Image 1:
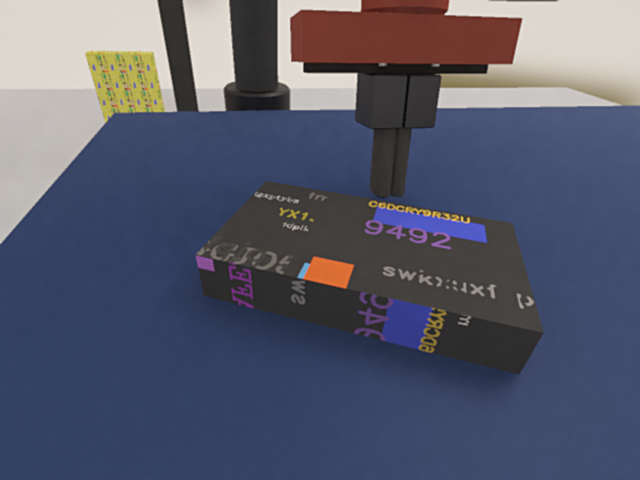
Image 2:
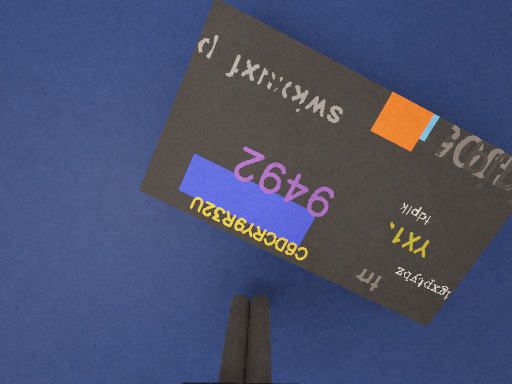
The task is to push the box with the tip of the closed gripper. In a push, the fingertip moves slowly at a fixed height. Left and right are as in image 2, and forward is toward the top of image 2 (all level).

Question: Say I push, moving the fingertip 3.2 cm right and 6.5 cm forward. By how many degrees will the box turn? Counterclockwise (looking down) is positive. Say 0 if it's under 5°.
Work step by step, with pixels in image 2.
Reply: The push goes from (250, 309) to (311, 200).
In image 2, it goes mostly up.
The center of mass is at (325, 177).
The push's line passes through the center of mass.
Pushing up, through the center of mass, slides it with almost no turn.
Answer: 0
